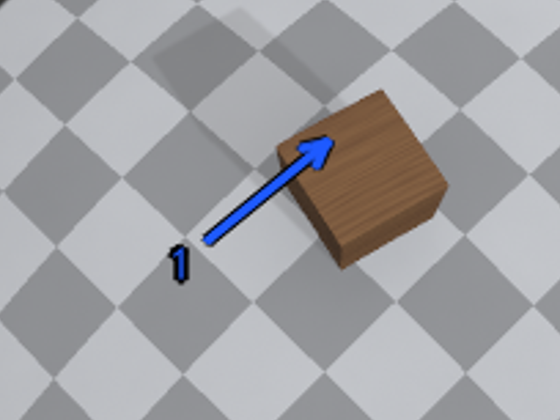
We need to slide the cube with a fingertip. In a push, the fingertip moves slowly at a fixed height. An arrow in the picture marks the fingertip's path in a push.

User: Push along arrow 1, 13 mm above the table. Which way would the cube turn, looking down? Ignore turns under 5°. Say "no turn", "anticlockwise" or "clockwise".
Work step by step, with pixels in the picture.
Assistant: The push goes from (208, 239) to (326, 142).
In the picture, it goes mostly right.
The center of mass is at (360, 183). Projected to the push's height, it's at (359, 187).
The push's line passes above the center of mass.
Pushing right, above the center of mass, turns it clockwise.
Answer: clockwise
